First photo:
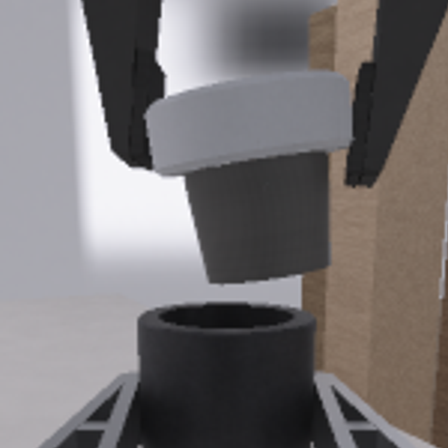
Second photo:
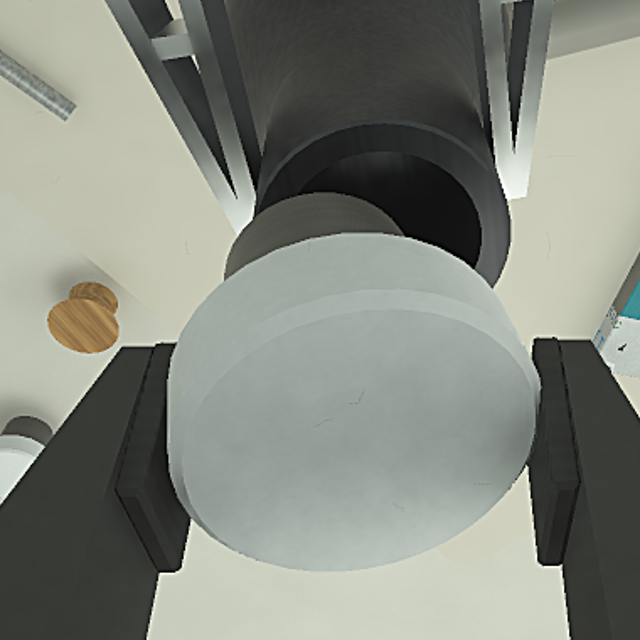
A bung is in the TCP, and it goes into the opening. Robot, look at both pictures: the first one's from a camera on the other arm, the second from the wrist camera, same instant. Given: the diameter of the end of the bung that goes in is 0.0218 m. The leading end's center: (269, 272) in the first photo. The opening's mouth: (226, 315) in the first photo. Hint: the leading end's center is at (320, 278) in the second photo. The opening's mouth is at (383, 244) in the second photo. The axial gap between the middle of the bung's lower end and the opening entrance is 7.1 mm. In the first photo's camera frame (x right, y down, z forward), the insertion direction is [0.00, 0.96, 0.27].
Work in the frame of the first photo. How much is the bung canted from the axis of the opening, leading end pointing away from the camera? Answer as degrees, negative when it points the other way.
-1
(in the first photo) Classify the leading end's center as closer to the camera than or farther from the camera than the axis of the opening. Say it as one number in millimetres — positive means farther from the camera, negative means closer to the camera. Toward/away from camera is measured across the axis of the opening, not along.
-1.2
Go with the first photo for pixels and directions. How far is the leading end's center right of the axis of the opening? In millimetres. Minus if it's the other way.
6.8
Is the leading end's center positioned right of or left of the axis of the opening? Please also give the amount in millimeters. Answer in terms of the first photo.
right, 6.8 mm
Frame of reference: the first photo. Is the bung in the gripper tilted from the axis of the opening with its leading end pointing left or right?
right
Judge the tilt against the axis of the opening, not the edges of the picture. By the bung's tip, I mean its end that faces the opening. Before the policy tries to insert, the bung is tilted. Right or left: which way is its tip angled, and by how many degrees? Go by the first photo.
Right, 9 degrees
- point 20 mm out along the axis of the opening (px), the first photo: (226, 187)
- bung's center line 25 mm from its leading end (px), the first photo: (246, 106)
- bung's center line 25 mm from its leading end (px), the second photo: (363, 440)
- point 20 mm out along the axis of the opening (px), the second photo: (393, 354)
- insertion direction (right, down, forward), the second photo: [-0.09, -0.63, 0.77]
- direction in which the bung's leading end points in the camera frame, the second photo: [-0.24, -0.62, 0.75]
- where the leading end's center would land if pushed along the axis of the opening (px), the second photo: (321, 243)
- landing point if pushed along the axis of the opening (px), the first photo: (268, 317)
